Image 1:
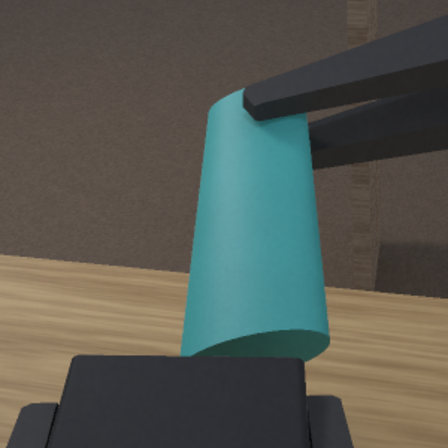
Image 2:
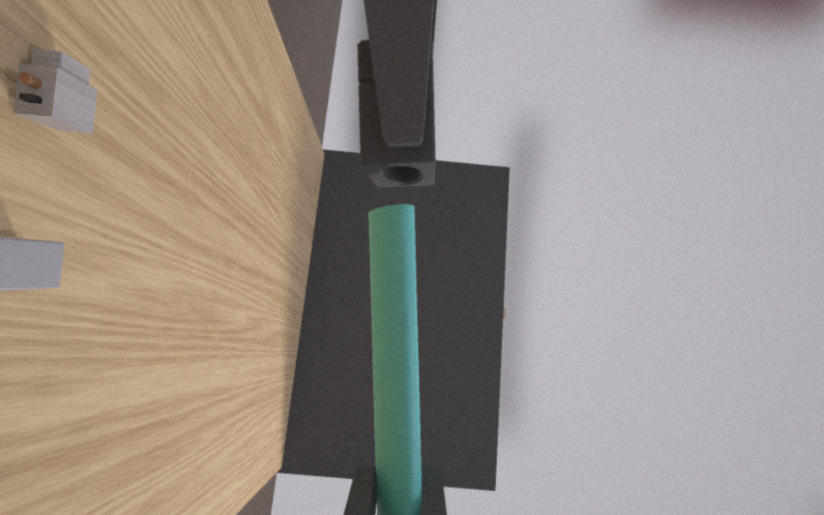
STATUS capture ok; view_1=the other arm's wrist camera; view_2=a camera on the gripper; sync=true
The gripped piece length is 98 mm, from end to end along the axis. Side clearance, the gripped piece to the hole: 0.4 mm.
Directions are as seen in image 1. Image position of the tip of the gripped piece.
(252, 356)
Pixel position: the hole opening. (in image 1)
(189, 396)
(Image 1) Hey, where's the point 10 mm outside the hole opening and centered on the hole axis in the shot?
(194, 351)
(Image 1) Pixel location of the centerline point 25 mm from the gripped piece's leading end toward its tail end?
(254, 266)
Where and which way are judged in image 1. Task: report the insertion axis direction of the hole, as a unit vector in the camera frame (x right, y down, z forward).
[-0.04, 0.44, -0.90]
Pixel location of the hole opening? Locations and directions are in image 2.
(402, 176)
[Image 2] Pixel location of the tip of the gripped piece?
(390, 210)
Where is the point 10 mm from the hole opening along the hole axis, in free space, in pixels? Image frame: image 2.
(402, 208)
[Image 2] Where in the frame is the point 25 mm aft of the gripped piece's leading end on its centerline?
(392, 295)
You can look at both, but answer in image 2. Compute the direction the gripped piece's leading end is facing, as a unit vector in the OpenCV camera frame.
[-0.03, -1.00, -0.01]
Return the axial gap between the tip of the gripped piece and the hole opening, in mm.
11.8
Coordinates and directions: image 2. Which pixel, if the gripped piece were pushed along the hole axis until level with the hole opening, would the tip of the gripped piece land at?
(389, 170)
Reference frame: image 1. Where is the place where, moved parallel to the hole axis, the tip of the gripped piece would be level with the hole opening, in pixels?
(252, 409)
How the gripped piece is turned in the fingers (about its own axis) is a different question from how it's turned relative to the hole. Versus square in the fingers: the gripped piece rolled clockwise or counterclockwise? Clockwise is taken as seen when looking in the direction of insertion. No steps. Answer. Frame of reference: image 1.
Clockwise
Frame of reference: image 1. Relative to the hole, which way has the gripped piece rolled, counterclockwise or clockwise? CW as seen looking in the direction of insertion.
Clockwise
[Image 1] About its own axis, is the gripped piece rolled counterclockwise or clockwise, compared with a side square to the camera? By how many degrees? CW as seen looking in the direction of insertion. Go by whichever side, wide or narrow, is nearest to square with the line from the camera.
20° clockwise
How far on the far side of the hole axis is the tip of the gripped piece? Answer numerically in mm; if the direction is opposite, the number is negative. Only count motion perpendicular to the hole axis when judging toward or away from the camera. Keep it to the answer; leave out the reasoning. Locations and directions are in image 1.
+2.4
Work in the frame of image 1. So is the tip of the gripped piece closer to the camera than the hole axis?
No
